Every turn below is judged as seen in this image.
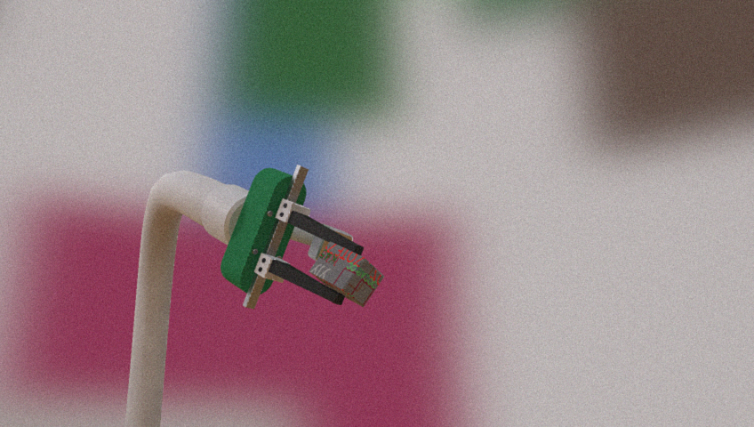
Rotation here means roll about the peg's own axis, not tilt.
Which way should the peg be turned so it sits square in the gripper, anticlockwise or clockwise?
Anticlockwise
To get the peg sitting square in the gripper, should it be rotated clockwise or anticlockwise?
Anticlockwise
